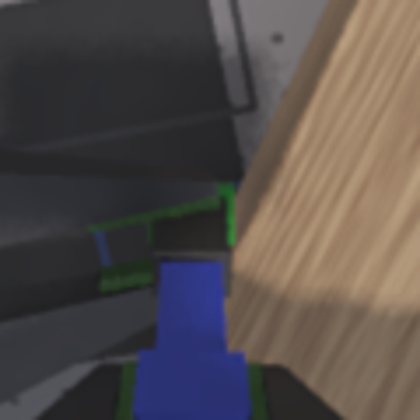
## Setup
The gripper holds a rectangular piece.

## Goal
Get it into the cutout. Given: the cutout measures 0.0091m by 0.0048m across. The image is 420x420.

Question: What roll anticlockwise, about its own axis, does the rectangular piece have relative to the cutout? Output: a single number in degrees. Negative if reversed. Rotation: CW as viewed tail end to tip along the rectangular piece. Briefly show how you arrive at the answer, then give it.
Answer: Across its tip, its midline runs from (161, 276) to (221, 277)
Matched to the cutout, that would run from (161, 276) to (221, 277)
So it's rolled about 0°
Answer: 0
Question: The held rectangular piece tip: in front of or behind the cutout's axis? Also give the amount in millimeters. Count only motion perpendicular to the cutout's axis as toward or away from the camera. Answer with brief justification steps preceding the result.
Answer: Tip at (191, 277), cutout at (191, 276)
Gap along the axis ≈ 0.2 mm
Pushed straight in, it lands at (191, 276)
Its miss has a component of 0.2 px away from the viewer
Scale that way ≈ 6.21 px/mm
Offset = 0.2 / 6.21 = 0.0 mm
Answer: 0.0 mm
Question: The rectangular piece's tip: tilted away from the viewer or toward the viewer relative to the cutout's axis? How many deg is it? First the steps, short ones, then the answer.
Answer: If it were straight, the rectangular piece would be seen about 25° from end-on
It's seen about 25° from end-on
Its tail end leans 25 - 25 = 0°
Answer: 0°
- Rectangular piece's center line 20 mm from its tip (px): (191, 341)
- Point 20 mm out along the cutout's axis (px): (191, 340)
